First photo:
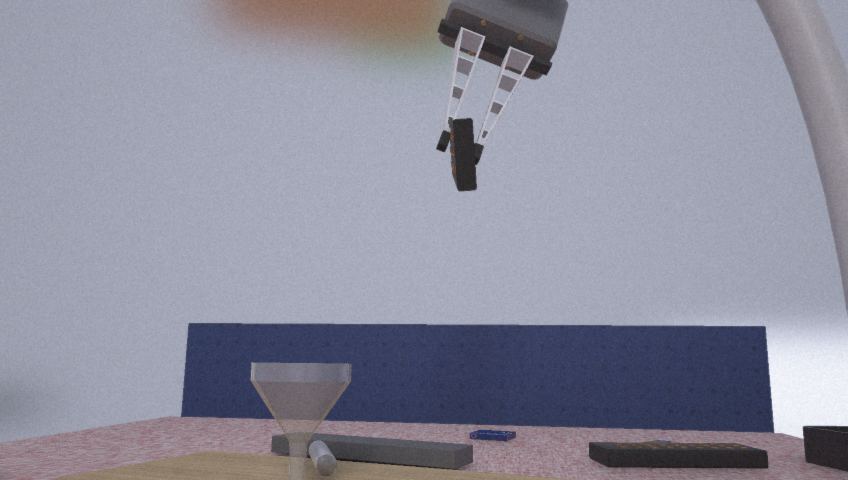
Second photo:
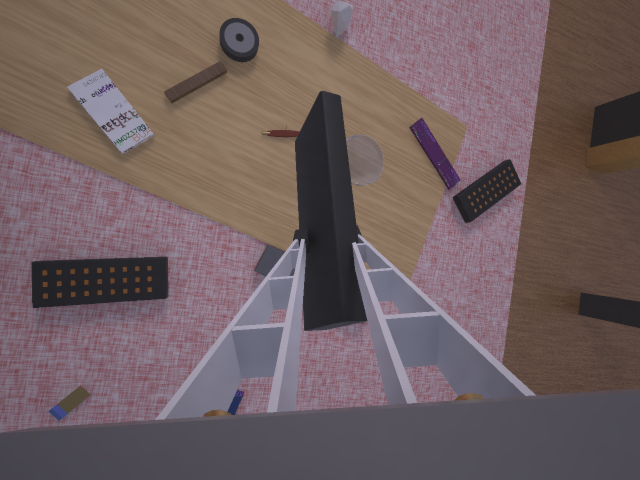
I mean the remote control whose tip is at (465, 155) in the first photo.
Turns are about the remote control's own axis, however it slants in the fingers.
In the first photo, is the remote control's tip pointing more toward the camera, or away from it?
toward

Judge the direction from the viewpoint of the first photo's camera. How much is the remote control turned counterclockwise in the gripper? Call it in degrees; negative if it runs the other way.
25

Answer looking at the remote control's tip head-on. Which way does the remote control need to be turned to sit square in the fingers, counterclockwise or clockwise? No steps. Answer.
clockwise

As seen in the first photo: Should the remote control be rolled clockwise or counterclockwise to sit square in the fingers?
clockwise
